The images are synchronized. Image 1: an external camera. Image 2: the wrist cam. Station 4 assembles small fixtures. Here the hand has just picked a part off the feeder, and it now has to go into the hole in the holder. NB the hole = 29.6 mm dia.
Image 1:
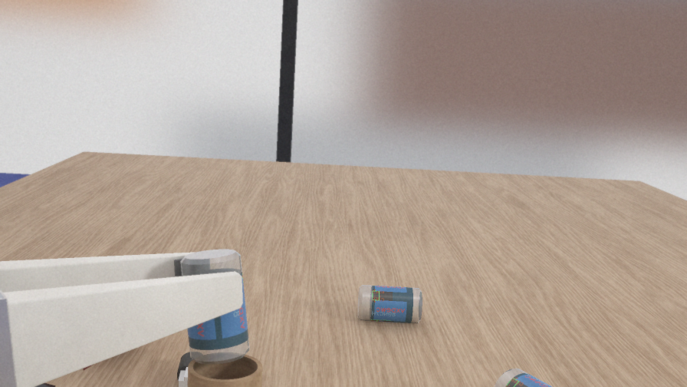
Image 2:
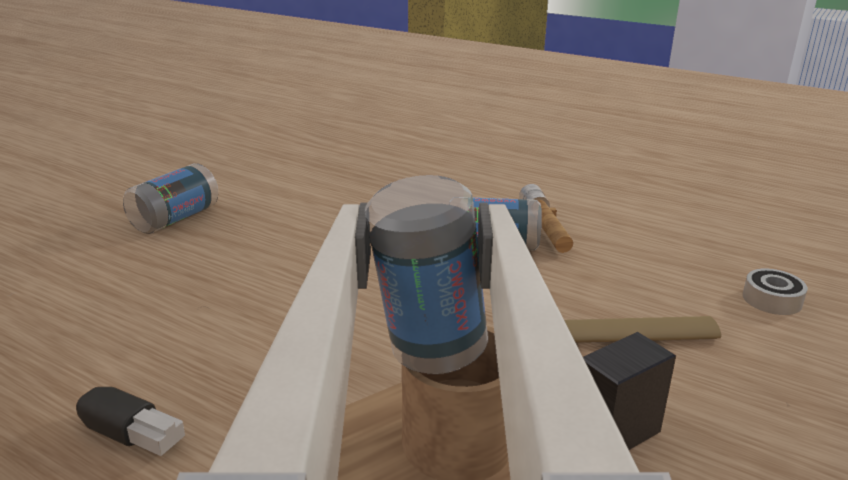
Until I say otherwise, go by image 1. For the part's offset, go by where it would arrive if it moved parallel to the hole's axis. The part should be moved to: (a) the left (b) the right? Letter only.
b

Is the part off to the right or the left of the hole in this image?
The left

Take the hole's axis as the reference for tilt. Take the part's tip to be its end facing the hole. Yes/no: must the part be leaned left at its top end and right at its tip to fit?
no

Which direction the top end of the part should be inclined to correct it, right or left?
It should be inclined to the right.

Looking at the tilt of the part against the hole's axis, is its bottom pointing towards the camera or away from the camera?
Towards

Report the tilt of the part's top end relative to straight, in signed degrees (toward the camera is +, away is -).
-5°

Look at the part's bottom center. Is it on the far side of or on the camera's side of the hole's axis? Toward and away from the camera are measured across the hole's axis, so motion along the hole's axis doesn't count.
Far side

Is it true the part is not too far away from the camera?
No
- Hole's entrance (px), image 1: (225, 366)
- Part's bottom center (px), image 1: (220, 356)
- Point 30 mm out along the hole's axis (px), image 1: (227, 303)
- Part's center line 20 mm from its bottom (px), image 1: (216, 314)
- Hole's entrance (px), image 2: (460, 354)
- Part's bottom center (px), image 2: (440, 345)
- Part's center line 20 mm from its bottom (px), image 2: (431, 288)
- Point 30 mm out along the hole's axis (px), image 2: (464, 262)
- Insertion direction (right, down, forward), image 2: [-0.01, 0.89, 0.46]
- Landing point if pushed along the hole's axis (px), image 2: (440, 353)
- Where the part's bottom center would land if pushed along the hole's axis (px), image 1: (220, 361)

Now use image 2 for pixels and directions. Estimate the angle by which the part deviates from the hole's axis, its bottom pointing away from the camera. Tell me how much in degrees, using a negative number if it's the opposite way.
5

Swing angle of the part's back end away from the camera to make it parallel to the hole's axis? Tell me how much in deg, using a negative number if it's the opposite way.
5
